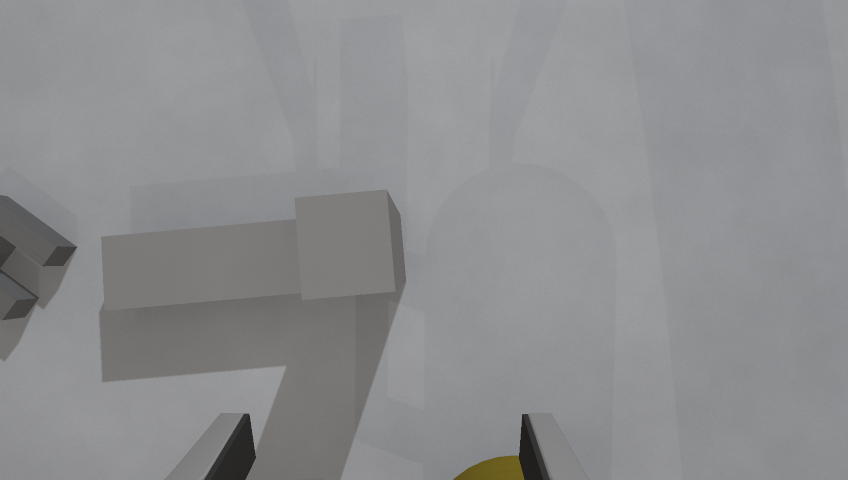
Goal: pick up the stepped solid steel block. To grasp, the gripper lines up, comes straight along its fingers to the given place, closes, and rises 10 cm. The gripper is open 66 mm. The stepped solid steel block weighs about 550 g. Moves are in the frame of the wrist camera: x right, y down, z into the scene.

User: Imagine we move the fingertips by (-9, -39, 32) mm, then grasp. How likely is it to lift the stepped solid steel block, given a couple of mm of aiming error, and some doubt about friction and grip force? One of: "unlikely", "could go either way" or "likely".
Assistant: likely

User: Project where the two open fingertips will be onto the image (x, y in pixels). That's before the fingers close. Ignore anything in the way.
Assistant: (266, 268) and (470, 268)

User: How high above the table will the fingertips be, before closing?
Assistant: 30 mm
